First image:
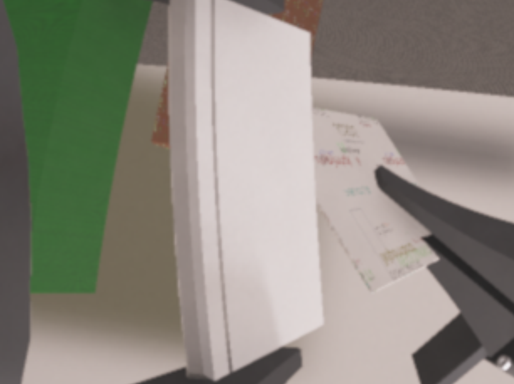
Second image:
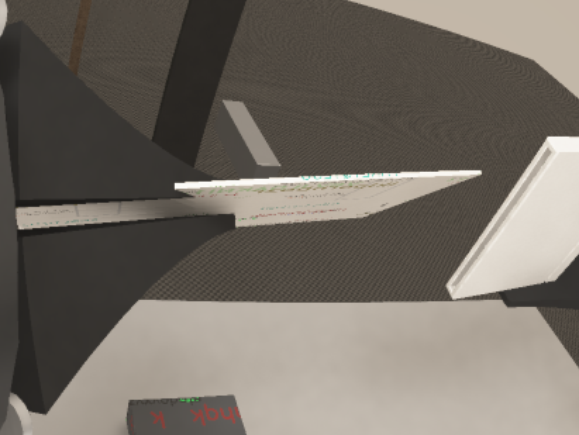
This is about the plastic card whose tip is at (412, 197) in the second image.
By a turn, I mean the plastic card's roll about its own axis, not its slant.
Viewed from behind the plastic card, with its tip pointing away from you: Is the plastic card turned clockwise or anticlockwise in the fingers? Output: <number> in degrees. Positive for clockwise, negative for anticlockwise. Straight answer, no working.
-9
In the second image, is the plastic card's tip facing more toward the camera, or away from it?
away
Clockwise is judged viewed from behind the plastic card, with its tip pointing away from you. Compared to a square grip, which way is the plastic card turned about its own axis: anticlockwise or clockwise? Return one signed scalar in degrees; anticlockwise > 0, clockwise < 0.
9
